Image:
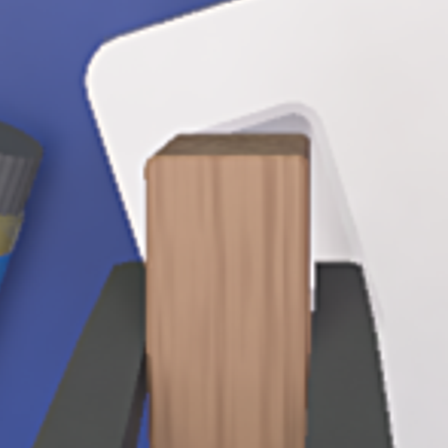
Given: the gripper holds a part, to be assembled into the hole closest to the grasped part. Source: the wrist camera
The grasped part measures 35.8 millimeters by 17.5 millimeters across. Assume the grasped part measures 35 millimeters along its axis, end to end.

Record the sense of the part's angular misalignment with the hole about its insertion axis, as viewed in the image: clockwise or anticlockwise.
clockwise
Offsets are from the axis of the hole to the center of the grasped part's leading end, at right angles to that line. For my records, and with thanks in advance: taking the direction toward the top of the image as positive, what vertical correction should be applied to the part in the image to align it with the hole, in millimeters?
-4.1 mm
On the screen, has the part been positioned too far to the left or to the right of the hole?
It has been positioned too far to the left.
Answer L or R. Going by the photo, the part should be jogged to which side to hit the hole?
R
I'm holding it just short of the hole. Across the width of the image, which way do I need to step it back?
To the right.
